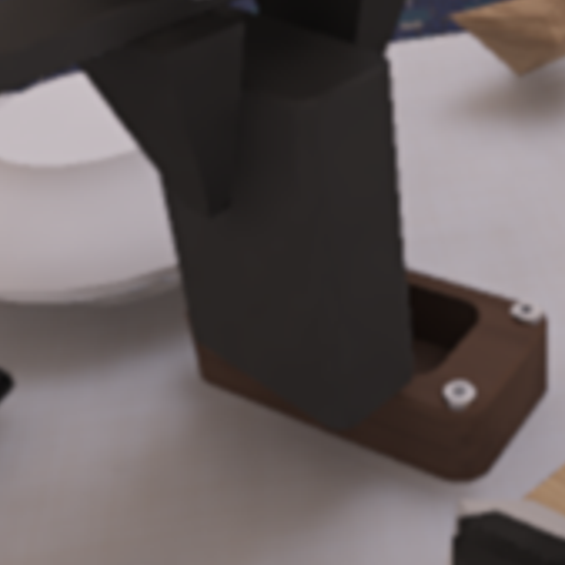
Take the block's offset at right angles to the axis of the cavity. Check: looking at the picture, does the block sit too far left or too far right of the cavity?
Too far left

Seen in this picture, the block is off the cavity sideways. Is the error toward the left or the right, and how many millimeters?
Toward the left, 14 mm

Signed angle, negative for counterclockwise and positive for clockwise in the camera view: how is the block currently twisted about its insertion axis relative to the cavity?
10.0°

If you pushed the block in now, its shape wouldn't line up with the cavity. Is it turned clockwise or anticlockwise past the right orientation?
It's turned clockwise past it.

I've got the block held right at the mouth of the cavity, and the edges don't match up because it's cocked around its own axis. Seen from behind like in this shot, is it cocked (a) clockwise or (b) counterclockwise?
a

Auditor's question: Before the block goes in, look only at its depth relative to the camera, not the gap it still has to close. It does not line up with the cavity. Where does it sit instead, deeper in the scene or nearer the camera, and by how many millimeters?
Nearer the camera, 15 mm

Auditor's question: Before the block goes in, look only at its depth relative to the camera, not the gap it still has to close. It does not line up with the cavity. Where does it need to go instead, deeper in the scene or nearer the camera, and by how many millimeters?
Deeper in the scene, 15 mm
